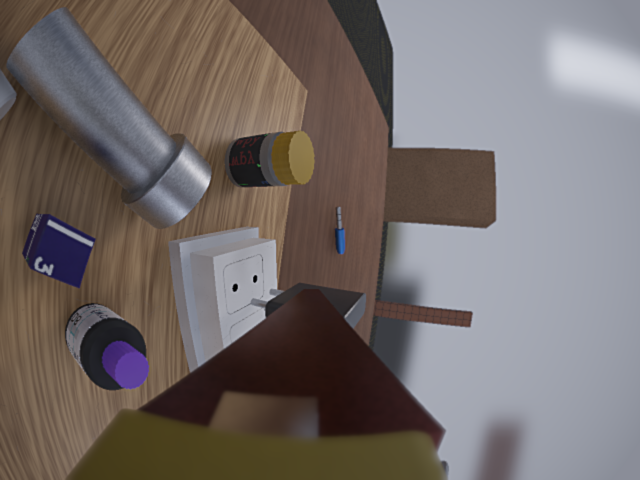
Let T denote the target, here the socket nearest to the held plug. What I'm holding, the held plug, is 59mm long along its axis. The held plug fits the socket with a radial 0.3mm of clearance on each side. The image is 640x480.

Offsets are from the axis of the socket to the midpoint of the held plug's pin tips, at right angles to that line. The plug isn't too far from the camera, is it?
Yes, it is.
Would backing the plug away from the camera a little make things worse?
Yes
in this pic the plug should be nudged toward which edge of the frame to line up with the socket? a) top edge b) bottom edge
a
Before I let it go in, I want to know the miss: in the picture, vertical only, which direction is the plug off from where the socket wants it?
Down
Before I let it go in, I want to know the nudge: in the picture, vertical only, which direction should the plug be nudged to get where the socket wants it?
Up
